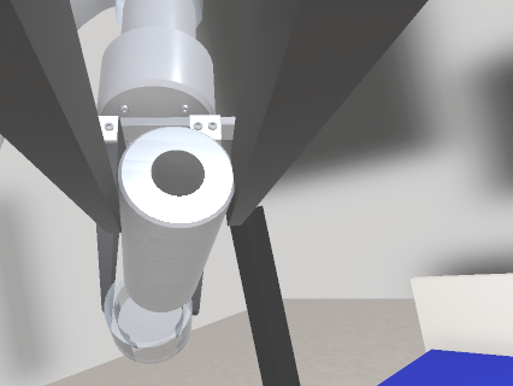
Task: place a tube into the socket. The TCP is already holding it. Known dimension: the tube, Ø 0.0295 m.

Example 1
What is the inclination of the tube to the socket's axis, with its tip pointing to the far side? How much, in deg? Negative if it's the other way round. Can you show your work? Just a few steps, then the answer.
Tip at (161, 276)
50 mm back along its center line: (169, 222)
If it were straight, that would be at (152, 201)
The difference has a component of 21.5 px to the near side
At about 2.68 px/mm, that's 21.5 / 2.68 = 8.0 mm
Its tail end leans asin(8.0 / 50) = 9° that way, so its tip points to the far side
=> 9

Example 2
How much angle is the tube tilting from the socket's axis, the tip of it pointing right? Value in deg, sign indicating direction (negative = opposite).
-5

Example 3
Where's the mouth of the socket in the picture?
(148, 304)

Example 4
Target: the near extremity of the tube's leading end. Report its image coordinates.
(166, 312)

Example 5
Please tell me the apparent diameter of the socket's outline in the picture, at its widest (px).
70 px

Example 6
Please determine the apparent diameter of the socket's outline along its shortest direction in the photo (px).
64 px

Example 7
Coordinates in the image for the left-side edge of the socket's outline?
(113, 310)

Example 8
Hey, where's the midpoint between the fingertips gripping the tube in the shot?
(174, 218)

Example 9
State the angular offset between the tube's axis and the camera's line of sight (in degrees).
19 degrees

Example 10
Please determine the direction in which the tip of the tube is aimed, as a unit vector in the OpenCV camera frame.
[-0.13, 0.44, 0.89]

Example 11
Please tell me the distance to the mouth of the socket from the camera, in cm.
21.2 cm

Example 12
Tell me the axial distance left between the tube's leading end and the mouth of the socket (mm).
27.7 mm

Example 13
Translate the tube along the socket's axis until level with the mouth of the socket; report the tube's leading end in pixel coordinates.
(164, 304)

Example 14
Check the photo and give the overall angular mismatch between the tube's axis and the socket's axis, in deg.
10 degrees
